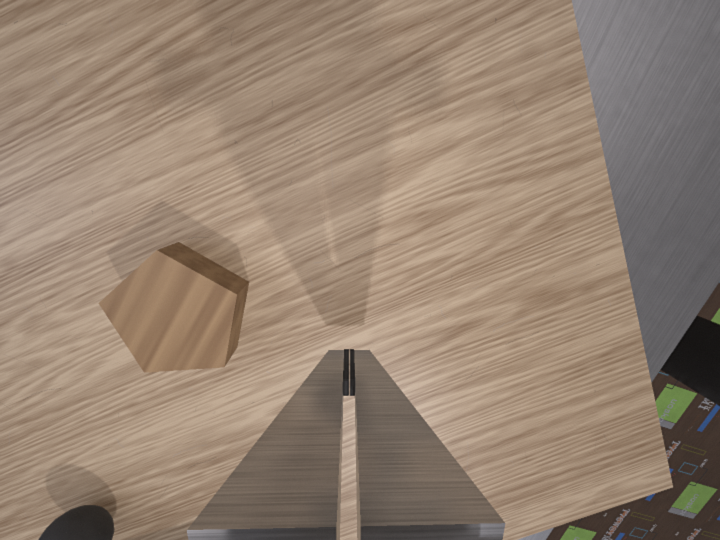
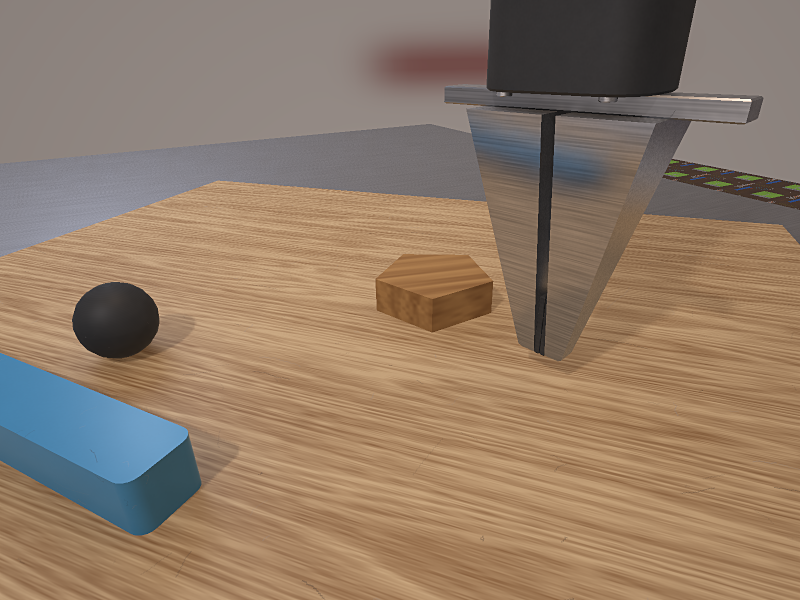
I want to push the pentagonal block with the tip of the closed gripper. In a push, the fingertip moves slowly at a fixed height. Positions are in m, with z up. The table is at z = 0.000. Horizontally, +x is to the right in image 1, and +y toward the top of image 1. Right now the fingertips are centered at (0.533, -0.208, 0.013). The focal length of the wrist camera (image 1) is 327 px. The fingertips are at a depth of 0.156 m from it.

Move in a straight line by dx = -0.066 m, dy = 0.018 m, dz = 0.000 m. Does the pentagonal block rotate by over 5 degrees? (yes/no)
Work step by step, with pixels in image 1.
The push goes from (349, 355) to (203, 322).
In image 1, it goes mostly left.
The center of mass is at (182, 311). Projected to the push's height, it's at (178, 315).
The push's line passes through the center of mass.
Pushing left, through the center of mass, slides it with almost no turn.
Answer: no

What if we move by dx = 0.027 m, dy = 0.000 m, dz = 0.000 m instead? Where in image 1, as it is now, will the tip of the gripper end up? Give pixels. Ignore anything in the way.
(405, 354)

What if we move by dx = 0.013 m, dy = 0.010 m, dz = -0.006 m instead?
(375, 330)

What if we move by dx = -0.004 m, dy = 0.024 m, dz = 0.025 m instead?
(337, 333)

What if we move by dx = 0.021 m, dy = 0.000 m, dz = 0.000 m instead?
(393, 355)

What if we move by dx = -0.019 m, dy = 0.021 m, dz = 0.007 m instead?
(304, 321)

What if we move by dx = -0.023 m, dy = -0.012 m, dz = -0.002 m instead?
(302, 376)
